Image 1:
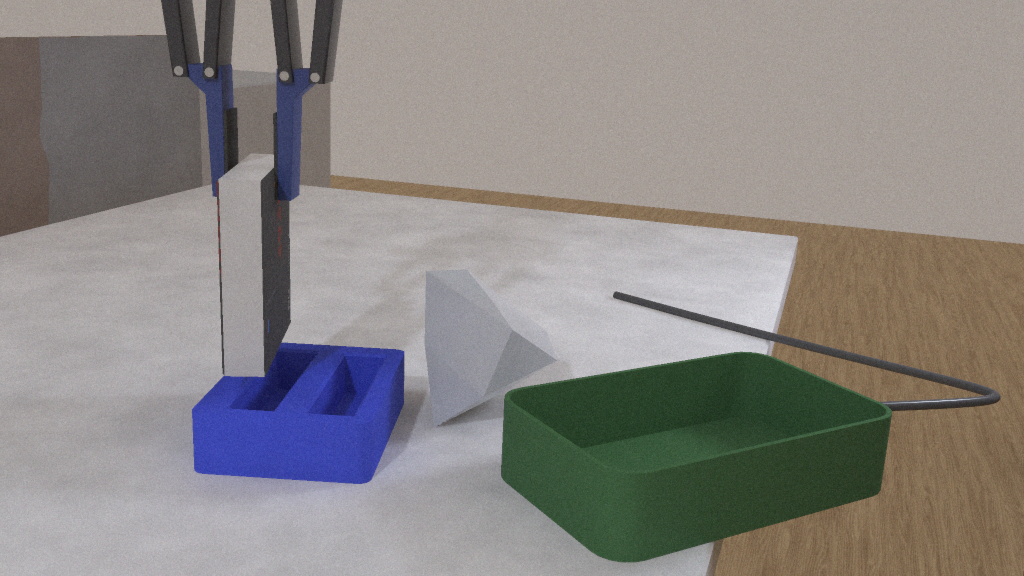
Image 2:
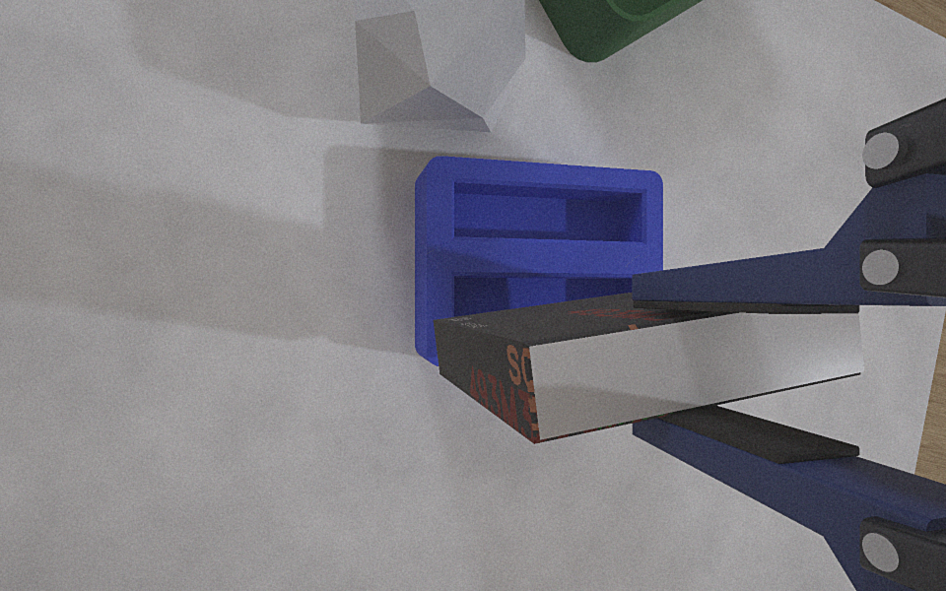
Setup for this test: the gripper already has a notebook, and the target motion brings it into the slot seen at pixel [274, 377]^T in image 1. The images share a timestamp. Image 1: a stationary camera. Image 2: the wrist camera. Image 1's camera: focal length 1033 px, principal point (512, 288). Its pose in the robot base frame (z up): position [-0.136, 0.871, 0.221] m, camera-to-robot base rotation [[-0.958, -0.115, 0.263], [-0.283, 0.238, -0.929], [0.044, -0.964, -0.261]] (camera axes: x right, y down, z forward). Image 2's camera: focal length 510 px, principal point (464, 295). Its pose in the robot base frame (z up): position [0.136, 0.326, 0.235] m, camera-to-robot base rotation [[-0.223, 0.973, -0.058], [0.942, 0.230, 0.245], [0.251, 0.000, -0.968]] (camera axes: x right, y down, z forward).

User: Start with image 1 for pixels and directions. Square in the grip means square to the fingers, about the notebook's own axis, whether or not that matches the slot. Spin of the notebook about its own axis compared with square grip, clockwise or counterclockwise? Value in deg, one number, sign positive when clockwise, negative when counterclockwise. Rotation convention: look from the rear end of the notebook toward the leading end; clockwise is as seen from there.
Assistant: -7
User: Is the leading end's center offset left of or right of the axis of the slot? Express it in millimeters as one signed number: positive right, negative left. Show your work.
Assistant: Leading end at (259, 348), slot at (274, 377)
Gap along the axis ≈ 11.4 mm
Pushed straight in, it lands at (259, 368)
Its miss has a component of 15.1 px left
Scale that way ≈ 1.96 px/mm
Offset = 15.1 / 1.96 = 7.7 mm
Final answer: -7.7
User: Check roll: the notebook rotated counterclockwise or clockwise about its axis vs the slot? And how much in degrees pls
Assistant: counterclockwise, 7°
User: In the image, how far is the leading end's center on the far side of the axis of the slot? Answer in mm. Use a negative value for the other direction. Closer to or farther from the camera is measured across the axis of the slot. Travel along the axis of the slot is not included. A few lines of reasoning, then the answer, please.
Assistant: Image 1: leading end at (259, 348), slot at (274, 377)
Image 2: leading end at (539, 330), slot at (554, 302)
Let g be the gap along the axis, d the offset away from image 1's camera, and s the offset to the right in image 1
s ≈ -7.7 mm
In image 1 it looks 15.6 mm out along the axis: 0.94 g + 0.34 d = 15.6
In image 2 it looks -5.3 mm out along the axis: 0.41 g - 0.86 d - 0.29 s = -5.3
Solving: g = 11.5 mm, d = 14.2 mm
Final answer: +14.2
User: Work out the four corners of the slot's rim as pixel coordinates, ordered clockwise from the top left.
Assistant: (276, 349), (316, 351), (272, 410), (226, 407)
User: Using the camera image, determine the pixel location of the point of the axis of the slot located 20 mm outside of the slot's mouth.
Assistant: (274, 340)
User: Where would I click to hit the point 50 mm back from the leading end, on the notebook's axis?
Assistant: (257, 256)
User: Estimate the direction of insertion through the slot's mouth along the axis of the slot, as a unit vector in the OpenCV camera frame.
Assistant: [-0.04, 0.96, 0.26]
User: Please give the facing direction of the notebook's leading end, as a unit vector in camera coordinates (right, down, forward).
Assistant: [-0.04, 0.96, 0.26]
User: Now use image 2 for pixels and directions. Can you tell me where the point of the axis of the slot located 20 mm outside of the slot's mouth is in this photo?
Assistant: (575, 303)
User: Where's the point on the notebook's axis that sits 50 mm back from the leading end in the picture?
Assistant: (603, 341)
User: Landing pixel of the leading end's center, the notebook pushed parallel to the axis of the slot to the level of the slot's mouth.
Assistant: (529, 329)
